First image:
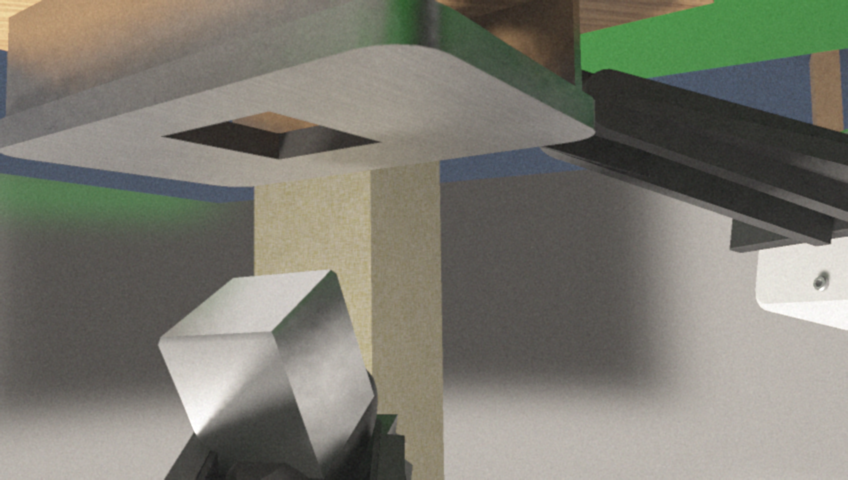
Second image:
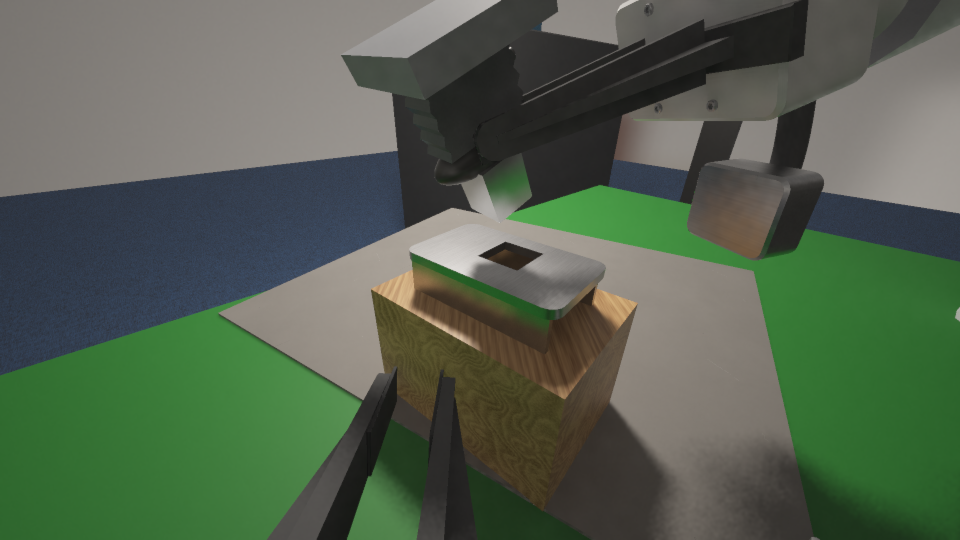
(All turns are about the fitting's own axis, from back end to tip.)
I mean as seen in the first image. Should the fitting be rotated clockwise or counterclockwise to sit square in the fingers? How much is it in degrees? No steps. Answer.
19 degrees counterclockwise
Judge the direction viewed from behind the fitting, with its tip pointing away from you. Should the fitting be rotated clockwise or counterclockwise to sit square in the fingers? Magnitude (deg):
19 degrees clockwise
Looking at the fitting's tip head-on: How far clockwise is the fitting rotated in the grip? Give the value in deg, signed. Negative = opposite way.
19
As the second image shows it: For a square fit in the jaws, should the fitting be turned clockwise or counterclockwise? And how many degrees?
19 degrees clockwise
